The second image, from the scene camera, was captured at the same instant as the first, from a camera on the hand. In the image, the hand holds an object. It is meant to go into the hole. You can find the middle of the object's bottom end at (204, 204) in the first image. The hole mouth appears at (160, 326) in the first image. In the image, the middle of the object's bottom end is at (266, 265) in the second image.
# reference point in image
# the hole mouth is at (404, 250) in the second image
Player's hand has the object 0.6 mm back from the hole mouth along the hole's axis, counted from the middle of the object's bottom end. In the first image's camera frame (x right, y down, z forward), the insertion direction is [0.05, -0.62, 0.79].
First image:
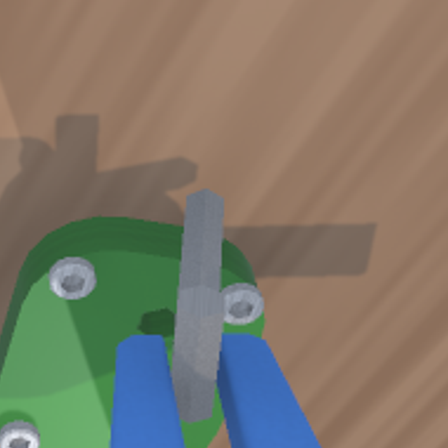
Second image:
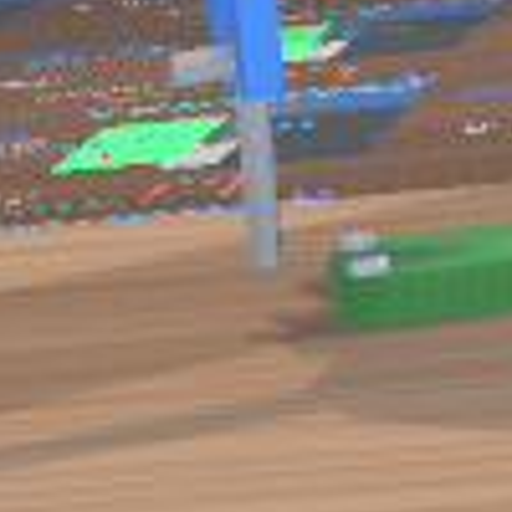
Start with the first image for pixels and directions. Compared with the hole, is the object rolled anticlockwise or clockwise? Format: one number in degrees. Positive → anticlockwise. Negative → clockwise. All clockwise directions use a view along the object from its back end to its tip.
13
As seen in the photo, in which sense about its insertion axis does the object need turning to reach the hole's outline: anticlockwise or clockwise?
clockwise
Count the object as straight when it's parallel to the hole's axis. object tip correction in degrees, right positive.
-10
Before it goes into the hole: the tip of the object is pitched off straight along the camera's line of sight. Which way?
Away from the lens
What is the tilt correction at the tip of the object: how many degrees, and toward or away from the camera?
4° toward the camera
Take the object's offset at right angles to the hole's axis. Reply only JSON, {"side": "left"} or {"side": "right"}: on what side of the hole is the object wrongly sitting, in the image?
{"side": "right"}
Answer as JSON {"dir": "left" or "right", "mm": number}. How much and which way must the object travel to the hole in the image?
{"dir": "left", "mm": 9.2}
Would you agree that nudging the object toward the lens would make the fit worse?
Yes
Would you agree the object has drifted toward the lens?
Yes
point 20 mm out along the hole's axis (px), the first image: (179, 429)
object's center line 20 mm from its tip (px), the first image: (198, 299)
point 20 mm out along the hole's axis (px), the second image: (391, 129)
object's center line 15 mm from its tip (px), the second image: (259, 178)
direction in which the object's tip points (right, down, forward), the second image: [0.12, 0.90, 0.43]
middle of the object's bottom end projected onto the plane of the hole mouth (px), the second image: (267, 269)
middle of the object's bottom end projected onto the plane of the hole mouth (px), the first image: (204, 201)
